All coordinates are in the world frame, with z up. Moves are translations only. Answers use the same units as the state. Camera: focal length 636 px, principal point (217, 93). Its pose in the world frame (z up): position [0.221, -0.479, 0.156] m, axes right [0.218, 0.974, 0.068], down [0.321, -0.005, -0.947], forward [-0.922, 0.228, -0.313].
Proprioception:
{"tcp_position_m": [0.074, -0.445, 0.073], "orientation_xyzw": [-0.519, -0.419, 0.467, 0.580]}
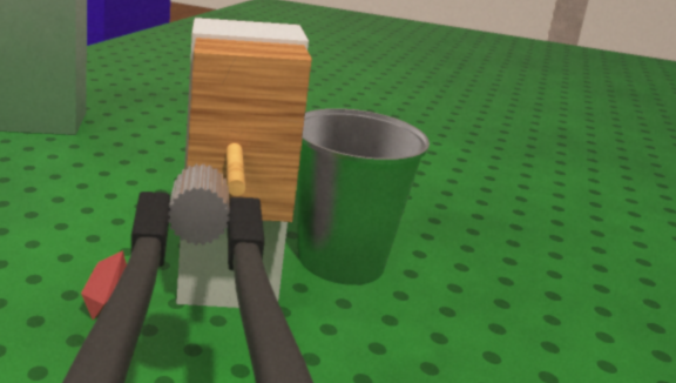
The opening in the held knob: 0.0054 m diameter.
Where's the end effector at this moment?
[0.074, -0.445, 0.073]
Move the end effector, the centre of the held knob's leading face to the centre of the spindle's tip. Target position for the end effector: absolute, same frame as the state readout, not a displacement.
[0.075, -0.435, 0.074]
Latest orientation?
[-0.519, -0.419, 0.467, 0.580]
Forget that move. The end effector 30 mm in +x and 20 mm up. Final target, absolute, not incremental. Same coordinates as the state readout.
[0.104, -0.445, 0.093]
